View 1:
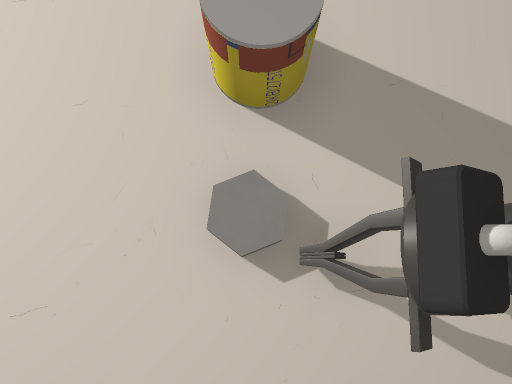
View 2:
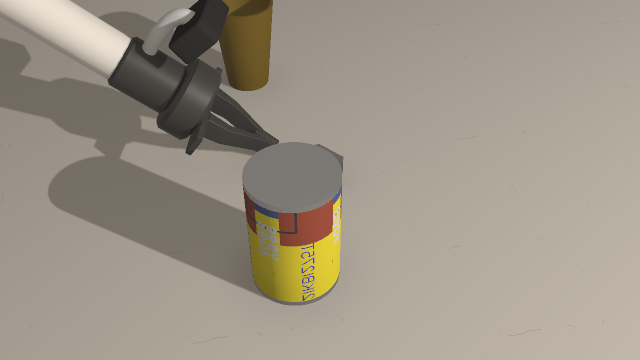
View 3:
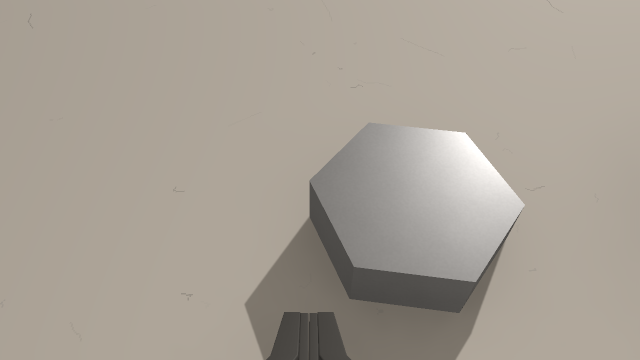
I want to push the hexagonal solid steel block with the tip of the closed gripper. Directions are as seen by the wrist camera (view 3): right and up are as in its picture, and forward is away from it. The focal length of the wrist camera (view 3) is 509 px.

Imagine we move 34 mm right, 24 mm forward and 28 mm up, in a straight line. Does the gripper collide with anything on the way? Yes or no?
Yes
